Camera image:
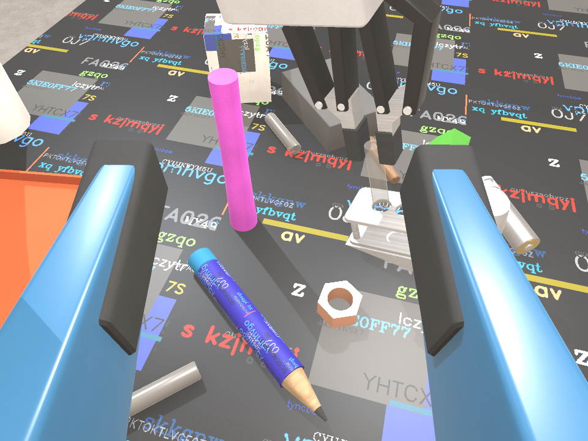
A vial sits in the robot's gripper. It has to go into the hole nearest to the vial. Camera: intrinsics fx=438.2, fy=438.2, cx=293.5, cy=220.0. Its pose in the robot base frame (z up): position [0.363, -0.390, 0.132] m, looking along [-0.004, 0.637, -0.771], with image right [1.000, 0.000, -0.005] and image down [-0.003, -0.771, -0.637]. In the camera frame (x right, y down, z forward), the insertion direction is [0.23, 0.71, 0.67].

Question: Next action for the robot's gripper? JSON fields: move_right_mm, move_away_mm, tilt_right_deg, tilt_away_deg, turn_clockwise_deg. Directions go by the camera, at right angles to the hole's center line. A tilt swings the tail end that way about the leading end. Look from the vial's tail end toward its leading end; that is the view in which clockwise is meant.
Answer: {"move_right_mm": 0.0, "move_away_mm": 0.0, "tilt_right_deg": 0, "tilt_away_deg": 0, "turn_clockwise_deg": 0}

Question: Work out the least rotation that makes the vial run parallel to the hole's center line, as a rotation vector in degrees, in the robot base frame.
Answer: [0, 0, 0]

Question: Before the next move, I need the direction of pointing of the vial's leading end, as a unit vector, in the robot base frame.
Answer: [0.23, -0.12, -0.97]

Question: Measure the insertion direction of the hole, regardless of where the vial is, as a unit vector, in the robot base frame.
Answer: [0.23, -0.12, -0.97]

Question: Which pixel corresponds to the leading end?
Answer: (381, 205)

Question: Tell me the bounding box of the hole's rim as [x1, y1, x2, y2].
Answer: [372, 199, 390, 211]

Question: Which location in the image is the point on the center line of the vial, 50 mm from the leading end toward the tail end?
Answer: (373, 147)

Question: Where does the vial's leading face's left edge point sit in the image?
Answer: (374, 206)

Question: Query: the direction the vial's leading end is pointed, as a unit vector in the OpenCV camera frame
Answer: [0.24, 0.71, 0.67]

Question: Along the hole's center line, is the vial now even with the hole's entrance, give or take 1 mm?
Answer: yes

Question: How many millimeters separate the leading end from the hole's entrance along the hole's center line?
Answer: 0 mm

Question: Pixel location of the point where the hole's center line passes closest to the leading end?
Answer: (381, 205)

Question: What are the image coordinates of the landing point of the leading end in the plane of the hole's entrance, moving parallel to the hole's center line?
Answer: (381, 205)

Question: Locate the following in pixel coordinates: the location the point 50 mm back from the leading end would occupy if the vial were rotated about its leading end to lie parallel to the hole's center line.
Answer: (373, 147)
